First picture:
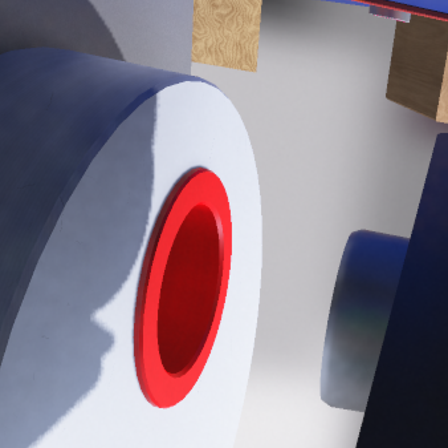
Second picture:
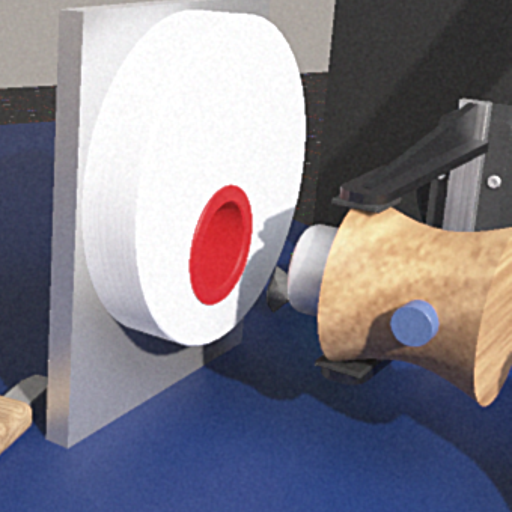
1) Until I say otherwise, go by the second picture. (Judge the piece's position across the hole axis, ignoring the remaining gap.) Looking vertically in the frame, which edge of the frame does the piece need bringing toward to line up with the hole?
The top edge
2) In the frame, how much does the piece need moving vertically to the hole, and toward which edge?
1 mm, toward the top edge
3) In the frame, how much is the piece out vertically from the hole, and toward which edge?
1 mm, toward the bottom edge
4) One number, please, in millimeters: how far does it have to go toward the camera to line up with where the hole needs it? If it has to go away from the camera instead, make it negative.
+10 mm
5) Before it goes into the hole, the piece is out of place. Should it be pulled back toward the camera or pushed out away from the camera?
Pulled back
